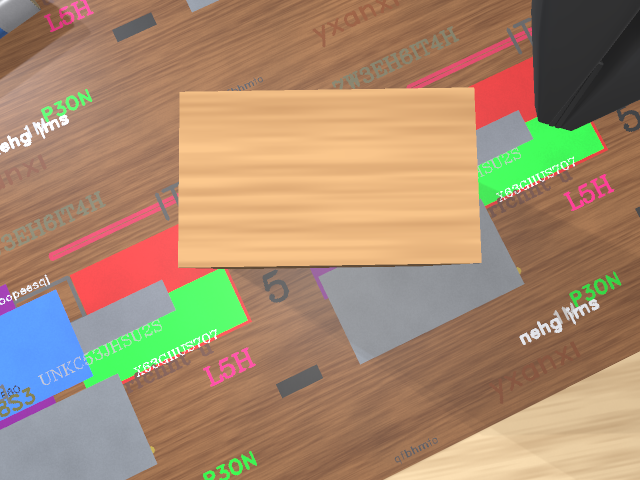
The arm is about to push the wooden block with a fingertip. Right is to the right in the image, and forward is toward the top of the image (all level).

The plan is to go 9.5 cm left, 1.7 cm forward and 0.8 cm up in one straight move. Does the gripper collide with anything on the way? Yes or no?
Yes
